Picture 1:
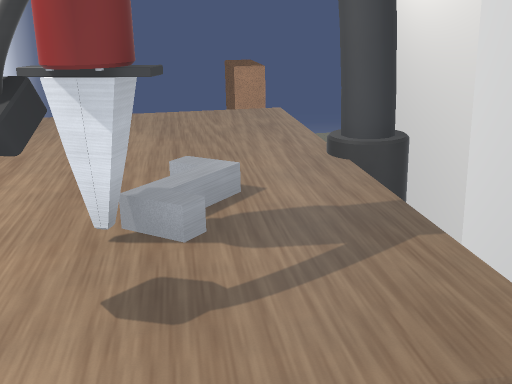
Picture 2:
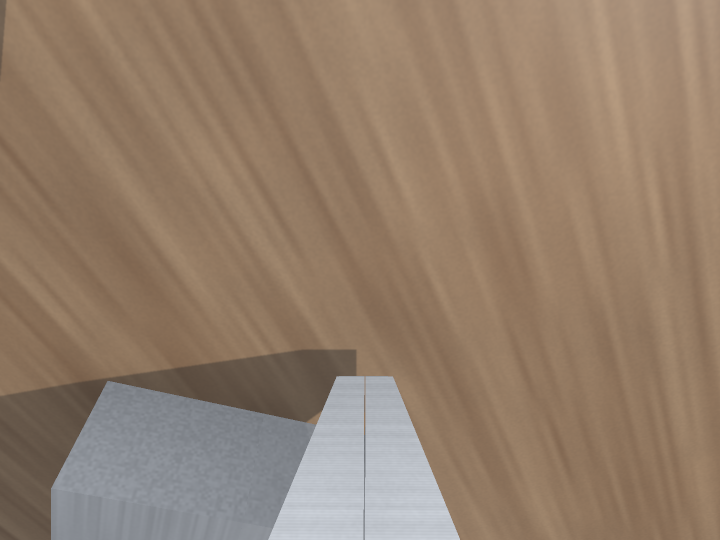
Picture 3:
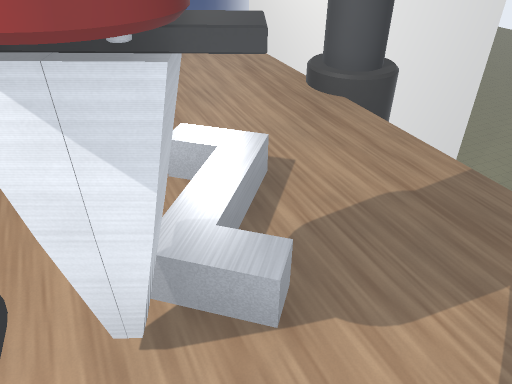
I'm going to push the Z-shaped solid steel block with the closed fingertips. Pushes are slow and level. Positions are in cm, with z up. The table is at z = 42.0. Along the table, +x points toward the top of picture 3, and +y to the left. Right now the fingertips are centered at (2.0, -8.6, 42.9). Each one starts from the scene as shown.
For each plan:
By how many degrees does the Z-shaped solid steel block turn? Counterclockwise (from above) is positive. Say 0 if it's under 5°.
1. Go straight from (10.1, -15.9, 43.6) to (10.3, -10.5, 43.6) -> 18
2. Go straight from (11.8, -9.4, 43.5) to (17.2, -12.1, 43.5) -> -17
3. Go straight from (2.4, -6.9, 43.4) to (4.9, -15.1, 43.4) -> 24
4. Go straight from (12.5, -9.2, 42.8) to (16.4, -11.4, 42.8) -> -15
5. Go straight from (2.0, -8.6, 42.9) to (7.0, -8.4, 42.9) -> -9
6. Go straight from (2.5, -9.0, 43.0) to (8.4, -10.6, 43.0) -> 0
